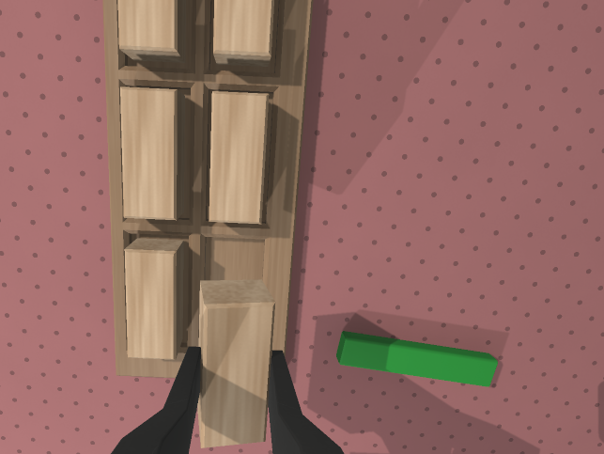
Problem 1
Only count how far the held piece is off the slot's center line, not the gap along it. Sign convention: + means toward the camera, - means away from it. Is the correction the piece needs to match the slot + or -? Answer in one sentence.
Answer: The correction is +.
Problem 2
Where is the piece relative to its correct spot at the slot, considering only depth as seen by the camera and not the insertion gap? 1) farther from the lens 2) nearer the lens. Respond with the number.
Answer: 1
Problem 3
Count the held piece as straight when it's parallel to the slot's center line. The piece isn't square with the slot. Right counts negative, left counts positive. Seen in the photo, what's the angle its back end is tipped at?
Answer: -10°
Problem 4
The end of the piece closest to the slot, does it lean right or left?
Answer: It leans left.
